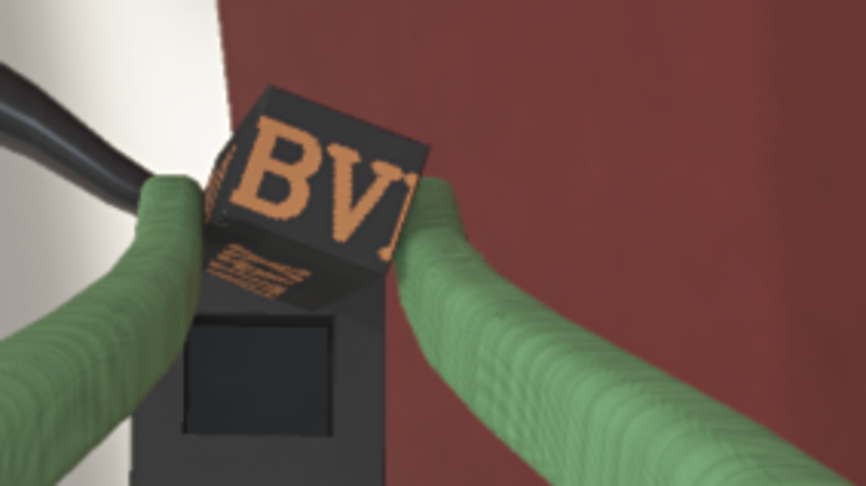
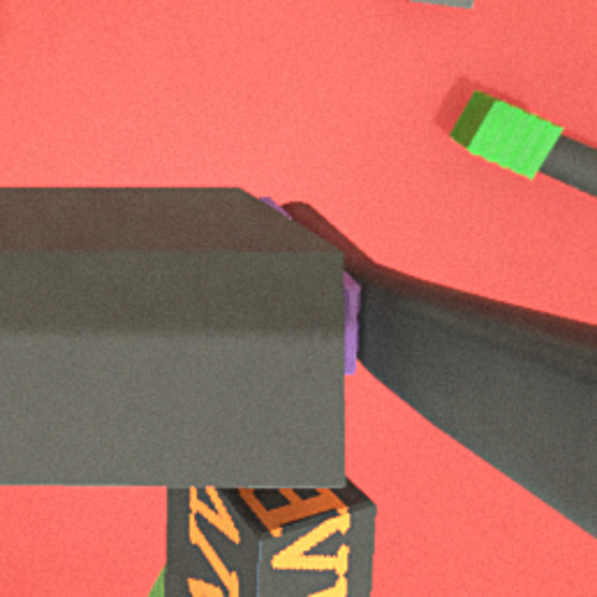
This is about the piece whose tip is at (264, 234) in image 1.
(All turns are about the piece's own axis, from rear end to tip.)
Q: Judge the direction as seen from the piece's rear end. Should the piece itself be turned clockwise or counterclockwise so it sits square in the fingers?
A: Counterclockwise
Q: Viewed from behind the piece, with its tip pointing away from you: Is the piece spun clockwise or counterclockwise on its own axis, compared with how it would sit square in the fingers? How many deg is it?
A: 19 degrees clockwise
